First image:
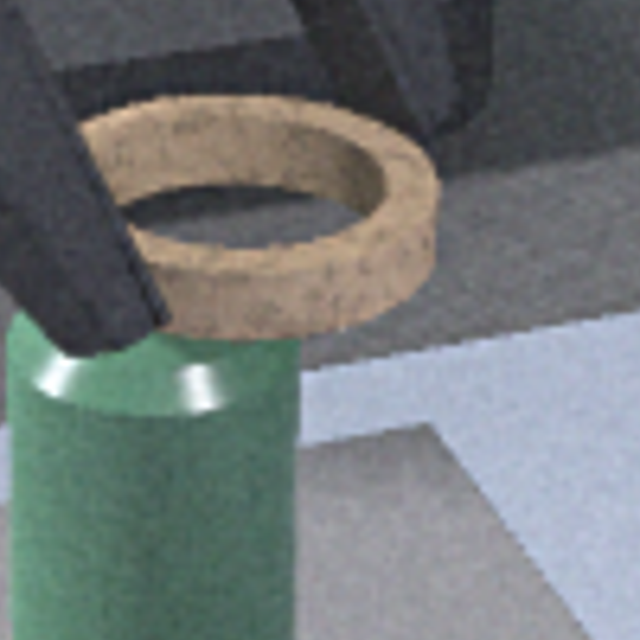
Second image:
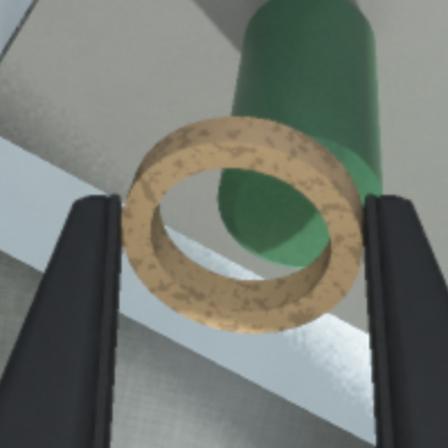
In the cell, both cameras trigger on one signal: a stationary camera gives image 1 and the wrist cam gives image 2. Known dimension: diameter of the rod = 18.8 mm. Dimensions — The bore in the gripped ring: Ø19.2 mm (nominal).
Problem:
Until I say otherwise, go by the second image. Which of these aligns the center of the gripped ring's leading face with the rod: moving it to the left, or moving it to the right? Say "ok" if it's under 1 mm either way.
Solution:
Right
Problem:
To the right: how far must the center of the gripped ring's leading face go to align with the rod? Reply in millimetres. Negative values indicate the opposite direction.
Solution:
5.9
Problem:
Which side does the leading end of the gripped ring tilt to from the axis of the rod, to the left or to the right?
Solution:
Right
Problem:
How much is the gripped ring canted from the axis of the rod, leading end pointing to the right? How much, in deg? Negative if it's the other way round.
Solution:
2
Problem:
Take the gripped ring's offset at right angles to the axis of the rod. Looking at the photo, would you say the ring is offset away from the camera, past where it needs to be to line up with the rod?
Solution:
No
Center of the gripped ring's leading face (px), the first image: (236, 248)
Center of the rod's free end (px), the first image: (153, 311)
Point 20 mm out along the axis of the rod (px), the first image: (152, 31)
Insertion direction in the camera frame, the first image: [-0.01, 0.92, 0.40]
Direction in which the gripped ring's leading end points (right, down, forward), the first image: [-0.02, 0.93, 0.36]
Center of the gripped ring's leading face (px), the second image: (245, 212)
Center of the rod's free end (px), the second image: (299, 214)
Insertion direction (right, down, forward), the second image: [0.10, -0.42, 0.90]
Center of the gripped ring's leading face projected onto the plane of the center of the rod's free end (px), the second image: (247, 196)
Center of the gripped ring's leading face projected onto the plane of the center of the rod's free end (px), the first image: (236, 286)
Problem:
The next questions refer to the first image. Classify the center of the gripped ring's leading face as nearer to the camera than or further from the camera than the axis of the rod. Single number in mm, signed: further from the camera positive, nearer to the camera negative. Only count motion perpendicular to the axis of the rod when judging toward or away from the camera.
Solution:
3.1
